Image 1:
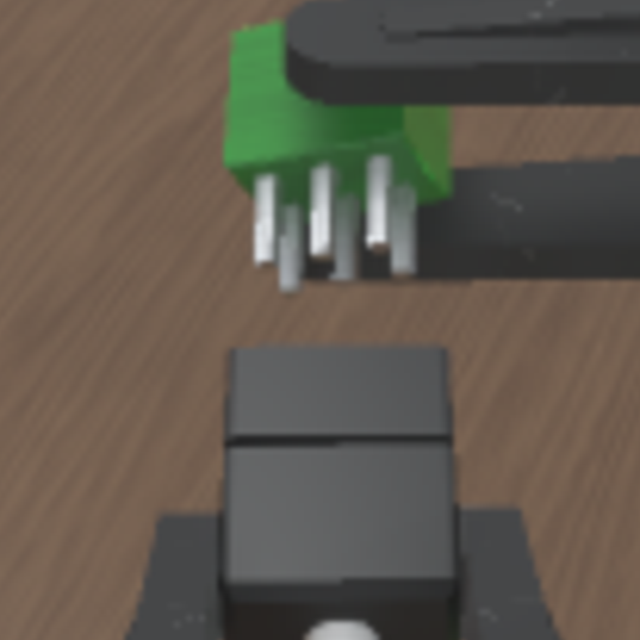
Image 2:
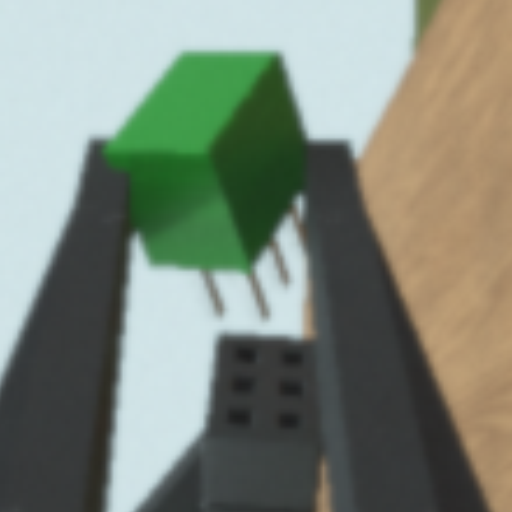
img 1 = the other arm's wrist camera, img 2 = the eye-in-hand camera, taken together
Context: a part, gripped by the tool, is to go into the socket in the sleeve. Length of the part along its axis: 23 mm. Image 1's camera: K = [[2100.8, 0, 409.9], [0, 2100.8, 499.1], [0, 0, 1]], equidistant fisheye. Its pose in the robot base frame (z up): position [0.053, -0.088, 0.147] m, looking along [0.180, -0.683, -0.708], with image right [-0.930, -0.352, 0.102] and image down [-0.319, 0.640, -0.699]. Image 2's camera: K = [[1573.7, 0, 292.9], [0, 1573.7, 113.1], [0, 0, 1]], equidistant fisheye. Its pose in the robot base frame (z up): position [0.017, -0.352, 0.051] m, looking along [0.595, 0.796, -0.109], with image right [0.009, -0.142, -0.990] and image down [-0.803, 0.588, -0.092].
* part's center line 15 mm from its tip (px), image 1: (339, 118)
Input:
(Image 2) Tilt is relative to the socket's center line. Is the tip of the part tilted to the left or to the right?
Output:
The tip is tilted to the right.
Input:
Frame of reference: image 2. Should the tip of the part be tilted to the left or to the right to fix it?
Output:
The tip should be tilted to the left.
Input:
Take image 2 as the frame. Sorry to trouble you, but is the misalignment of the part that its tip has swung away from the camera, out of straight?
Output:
Yes
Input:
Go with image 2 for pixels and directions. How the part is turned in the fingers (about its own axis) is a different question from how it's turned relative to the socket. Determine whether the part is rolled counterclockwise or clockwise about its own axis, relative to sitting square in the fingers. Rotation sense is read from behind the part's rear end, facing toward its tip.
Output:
clockwise
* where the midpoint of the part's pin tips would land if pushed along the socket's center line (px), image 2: (253, 383)
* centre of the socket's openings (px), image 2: (268, 386)
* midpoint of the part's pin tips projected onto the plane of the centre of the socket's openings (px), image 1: (335, 385)
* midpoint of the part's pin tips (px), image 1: (334, 270)
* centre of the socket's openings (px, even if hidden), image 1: (338, 398)
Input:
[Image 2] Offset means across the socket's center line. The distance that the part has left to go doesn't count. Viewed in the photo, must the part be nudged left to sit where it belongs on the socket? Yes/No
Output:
No
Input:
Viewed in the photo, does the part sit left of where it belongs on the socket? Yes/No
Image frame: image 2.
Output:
Yes
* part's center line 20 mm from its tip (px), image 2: (201, 120)
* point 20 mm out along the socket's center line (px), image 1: (336, 228)
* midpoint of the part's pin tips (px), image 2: (259, 283)
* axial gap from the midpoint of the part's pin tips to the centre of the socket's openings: 13 mm
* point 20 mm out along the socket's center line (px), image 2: (278, 230)
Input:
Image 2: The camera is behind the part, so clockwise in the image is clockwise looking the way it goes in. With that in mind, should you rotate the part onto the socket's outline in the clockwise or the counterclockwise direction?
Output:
Rotate it in the counterclockwise direction.
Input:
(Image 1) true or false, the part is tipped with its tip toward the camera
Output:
false
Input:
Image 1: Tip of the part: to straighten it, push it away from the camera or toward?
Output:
Toward
